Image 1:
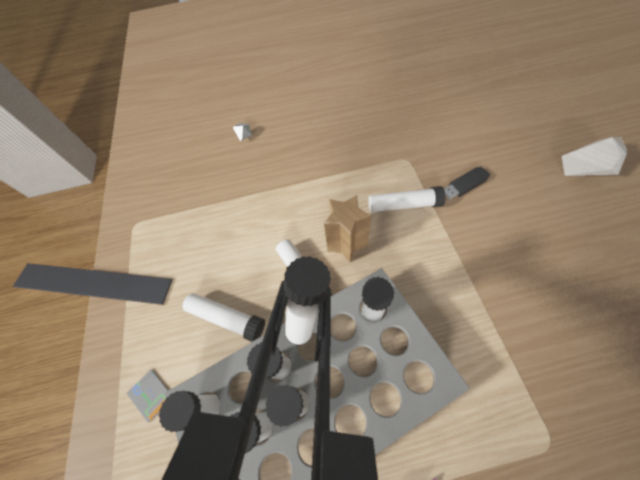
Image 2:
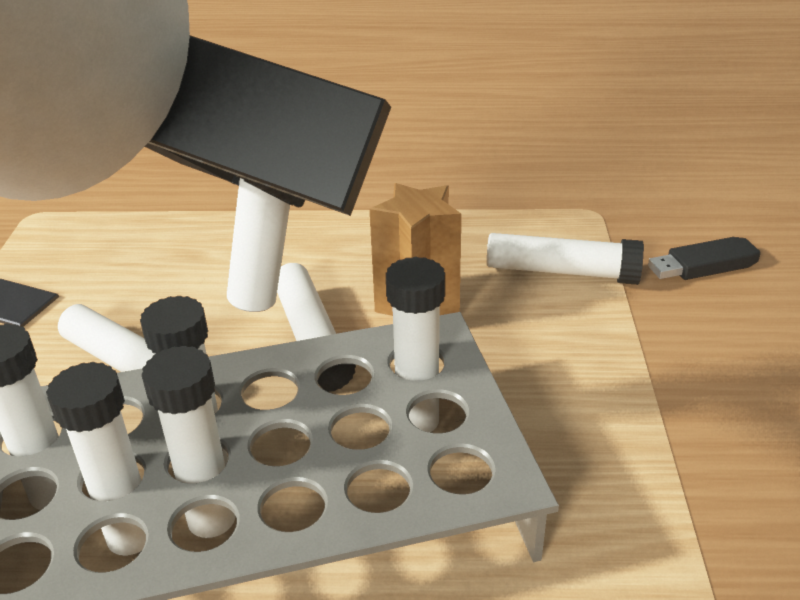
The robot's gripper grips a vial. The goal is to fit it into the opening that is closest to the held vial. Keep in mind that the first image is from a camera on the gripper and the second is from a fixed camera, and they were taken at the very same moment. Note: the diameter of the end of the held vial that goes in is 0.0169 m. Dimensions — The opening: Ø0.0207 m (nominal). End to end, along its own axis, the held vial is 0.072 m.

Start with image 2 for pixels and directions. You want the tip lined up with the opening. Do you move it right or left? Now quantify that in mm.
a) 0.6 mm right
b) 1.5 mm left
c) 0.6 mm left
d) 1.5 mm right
d
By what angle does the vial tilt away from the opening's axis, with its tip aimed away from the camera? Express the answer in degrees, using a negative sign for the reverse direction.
-2.2
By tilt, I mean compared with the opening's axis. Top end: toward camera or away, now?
away
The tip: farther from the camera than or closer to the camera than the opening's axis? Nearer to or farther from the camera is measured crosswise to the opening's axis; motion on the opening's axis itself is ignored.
farther
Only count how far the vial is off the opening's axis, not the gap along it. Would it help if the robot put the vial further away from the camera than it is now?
No
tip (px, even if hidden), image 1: [298, 331]
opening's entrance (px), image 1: [310, 345]
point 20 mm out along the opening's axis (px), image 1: [307, 341]
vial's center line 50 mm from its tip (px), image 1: [304, 297]
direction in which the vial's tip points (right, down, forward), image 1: [-0.11, 0.59, 0.80]
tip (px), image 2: [251, 299]
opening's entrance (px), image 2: [269, 388]
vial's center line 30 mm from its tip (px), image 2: [261, 223]
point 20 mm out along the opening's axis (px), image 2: [263, 346]
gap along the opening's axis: 37.4 mm
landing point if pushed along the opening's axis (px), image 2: [264, 380]
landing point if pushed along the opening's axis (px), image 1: [305, 340]
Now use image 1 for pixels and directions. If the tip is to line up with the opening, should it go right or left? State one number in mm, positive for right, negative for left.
3.6
